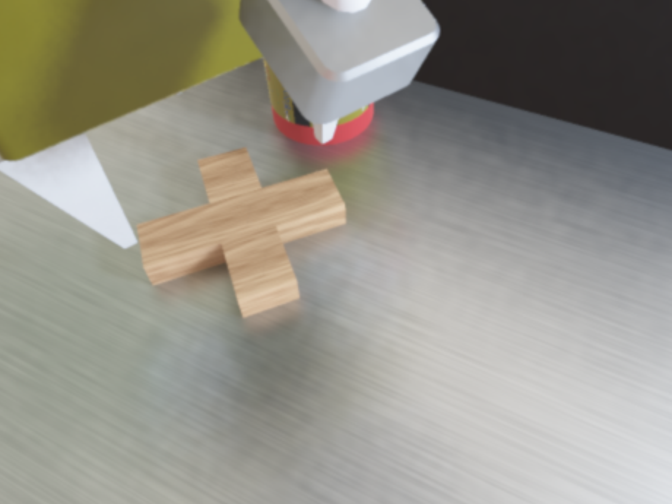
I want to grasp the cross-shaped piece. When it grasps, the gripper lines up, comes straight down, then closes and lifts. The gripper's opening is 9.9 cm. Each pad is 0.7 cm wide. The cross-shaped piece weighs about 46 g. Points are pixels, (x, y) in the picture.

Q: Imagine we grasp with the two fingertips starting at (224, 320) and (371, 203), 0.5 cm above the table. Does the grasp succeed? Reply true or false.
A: true
